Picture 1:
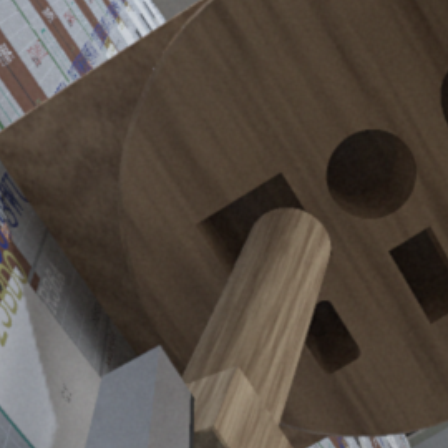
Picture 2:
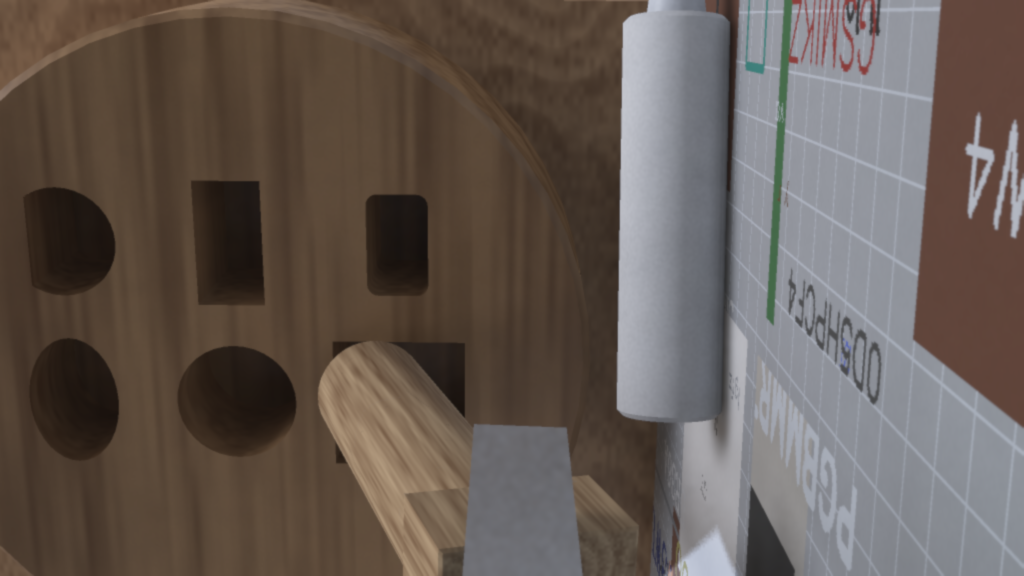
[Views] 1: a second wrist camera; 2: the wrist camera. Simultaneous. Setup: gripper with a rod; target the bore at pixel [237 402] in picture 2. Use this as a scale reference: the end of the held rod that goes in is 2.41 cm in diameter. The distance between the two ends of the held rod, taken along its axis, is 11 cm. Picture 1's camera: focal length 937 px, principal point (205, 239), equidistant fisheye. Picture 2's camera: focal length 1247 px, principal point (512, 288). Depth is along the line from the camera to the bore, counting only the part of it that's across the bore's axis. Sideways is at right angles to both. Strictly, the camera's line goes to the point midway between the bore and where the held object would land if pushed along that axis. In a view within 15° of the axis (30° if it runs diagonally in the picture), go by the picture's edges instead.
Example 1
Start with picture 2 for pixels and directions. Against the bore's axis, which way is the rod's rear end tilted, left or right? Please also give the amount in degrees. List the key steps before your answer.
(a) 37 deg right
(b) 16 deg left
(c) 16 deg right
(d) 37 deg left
Tip at (371, 392)
50 mm back along its center line: (429, 477)
If it were straight, that would be at (342, 490)
The difference has a component of 75.0 px right
At about 5.36 px/mm, that's 75.0 / 5.36 = 14.0 mm
Its rear end leans asin(14.0 / 50) = 16° that way, so its tip points left
So: c
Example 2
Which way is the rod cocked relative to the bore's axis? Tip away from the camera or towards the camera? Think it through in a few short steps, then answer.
Tip at (371, 392)
50 mm back along its center line: (429, 477)
If it were straight, that would be at (342, 490)
The difference has a component of 39.2 px towards the camera
At about 4.94 px/mm, that's 39.2 / 4.94 = 7.9 mm
Its rear end leans asin(7.9 / 50) = 9° that way, so its tip points away from the camera
So: away
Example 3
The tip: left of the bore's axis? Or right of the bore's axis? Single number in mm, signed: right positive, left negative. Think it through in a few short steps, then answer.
Tip at (371, 392), bore at (237, 402)
Gap along the axis ≈ 4.0 mm
Pushed straight in, it lands at (373, 386)
Its miss has a component of 118.5 px right
Scale that way ≈ 4.43 px/mm
Offset = 118.5 / 4.43 = 26.7 mm
So: +26.7
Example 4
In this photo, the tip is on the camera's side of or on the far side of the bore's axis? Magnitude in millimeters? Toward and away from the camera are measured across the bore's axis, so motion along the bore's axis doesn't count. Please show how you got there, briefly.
Picture 2: tip at (371, 392), bore at (237, 402)
Picture 1: tip at (289, 245), bore at (371, 174)
Let g be the gap along the axis, d the offset away from picture 2's camera, and s the offset to the right in picture 2
s ≈ 26.7 mm
In picture 2 it looks -15.9 mm out along the axis: 0.42 g + 0.9 d - 0.1 s = -15.9
In picture 1 it looks 1.3 mm out along the axis: 0.27 g - 0.82 d - 0.5 s = 1.3
Solving: g = 4.0 mm, d = -16.6 mm
So: camera's side, 16.6 mm
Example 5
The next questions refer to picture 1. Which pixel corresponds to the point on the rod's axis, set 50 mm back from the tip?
(254, 338)
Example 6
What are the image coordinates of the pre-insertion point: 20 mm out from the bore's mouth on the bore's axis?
(384, 190)
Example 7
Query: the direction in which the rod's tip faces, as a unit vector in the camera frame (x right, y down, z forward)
[0.25, -0.46, 0.85]
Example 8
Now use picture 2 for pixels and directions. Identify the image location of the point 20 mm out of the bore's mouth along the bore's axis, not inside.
(217, 436)
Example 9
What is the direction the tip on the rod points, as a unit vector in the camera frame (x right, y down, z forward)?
[-0.32, -0.24, 0.92]
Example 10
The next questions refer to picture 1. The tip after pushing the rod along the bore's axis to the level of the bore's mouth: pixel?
(288, 241)
